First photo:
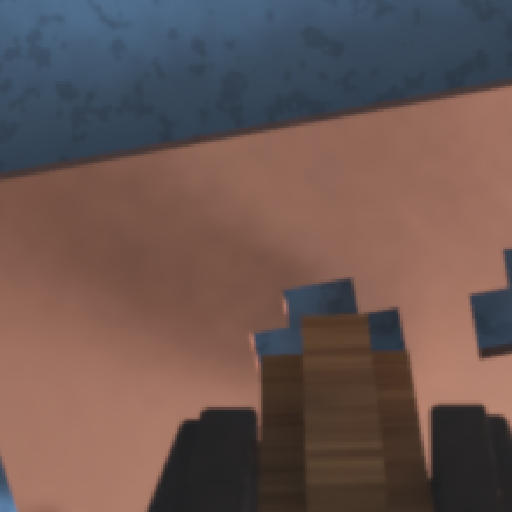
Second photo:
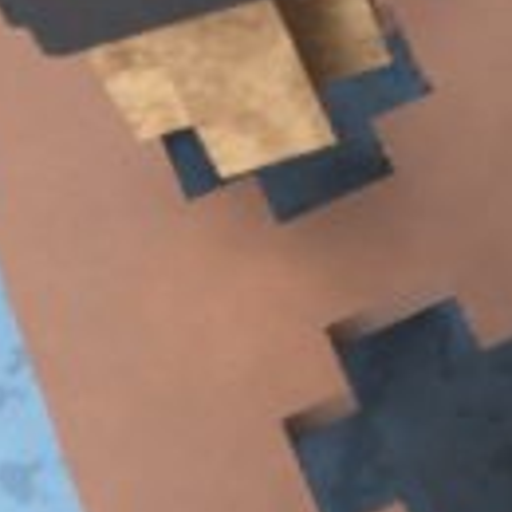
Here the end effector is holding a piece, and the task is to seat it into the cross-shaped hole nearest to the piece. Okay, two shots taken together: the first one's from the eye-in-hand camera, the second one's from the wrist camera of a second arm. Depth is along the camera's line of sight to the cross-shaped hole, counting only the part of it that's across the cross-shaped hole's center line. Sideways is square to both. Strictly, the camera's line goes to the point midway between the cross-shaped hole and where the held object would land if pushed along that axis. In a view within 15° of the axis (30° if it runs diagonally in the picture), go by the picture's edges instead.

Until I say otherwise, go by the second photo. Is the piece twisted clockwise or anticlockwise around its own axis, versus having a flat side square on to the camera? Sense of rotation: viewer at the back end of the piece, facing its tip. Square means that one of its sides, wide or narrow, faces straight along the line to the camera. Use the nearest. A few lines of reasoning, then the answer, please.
Across its tip, its midline runs from (130, 95) to (379, 18)
Square to the camera, that would run from (135, 112) to (372, 2)
So it's rolled about 10° clockwise
So: Clockwise

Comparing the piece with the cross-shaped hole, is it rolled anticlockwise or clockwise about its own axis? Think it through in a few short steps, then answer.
Across its tip, its midline runs from (130, 95) to (379, 18)
Matched to the cross-shaped hole, that would run from (134, 111) to (373, 3)
So it's rolled about 9° clockwise
So: Clockwise

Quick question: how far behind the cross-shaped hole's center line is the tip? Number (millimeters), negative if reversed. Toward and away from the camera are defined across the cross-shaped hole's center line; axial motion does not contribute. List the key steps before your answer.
The second photo: tip at (255, 56), cross-shaped hole at (291, 99)
The first photo: tip at (335, 382), cross-shaped hole at (330, 353)
Let g be the gap along the axis, d the offset away from the second photo's camera, and s the offset to the right in the second photo
s ≈ -1.1 mm
In the second photo it looks 3.8 mm out along the axis: 0.59 g + 0.81 d = 3.8
In the first photo it looks 0.5 mm across the axis (right is positive): -0.99 d - 0.1 s = 0.5
Solving: g = 7.0 mm, d = -0.4 mm
So: -0.4
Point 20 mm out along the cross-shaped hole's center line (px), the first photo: (334, 417)
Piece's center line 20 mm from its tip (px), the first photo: (340, 454)
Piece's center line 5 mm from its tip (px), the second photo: (236, 17)
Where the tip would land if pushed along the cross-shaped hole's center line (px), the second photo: (278, 109)
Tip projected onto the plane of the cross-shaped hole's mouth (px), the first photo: (334, 360)

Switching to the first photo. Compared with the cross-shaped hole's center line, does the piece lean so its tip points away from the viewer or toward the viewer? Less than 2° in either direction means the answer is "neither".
neither
